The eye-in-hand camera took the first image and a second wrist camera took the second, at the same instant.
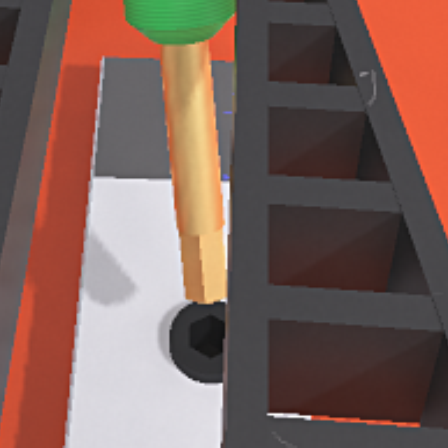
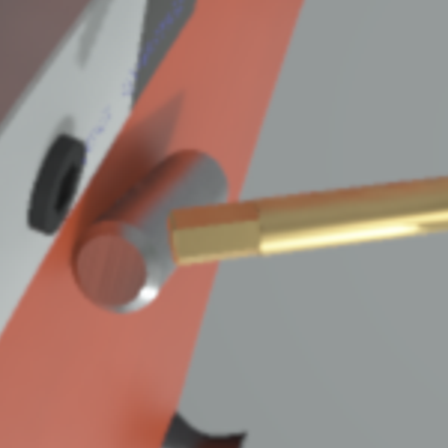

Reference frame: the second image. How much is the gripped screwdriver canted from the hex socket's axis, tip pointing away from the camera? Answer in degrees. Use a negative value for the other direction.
-15

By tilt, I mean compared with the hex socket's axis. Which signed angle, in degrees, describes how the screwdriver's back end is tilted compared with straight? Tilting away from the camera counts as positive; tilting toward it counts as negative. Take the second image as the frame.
+15°

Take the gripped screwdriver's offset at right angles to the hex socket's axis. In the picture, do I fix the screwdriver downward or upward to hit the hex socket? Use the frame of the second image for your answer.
Fix it upward in the picture.

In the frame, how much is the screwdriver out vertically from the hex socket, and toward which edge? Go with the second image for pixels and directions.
1.1 mm, toward the bottom edge

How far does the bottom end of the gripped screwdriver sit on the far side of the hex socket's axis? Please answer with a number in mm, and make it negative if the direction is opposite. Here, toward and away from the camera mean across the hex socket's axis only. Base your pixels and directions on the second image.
-2.2

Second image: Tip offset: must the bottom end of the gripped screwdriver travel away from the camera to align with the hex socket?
Yes

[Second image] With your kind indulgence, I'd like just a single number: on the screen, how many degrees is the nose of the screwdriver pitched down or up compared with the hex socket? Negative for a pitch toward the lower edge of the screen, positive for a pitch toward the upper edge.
-27°

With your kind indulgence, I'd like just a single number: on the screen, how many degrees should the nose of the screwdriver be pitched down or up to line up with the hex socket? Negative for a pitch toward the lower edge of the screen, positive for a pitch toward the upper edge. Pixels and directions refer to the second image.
+27°
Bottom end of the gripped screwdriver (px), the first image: (207, 294)
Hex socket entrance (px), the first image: (210, 336)
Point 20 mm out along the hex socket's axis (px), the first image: (215, 254)
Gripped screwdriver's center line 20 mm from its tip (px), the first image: (193, 153)
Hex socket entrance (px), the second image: (66, 188)
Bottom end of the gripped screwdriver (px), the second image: (170, 238)
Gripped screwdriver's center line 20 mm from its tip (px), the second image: (339, 216)
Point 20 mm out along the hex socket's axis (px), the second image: (223, 246)
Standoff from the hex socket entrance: 14.2 mm
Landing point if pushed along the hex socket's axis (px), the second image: (58, 195)
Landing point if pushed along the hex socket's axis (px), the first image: (204, 350)
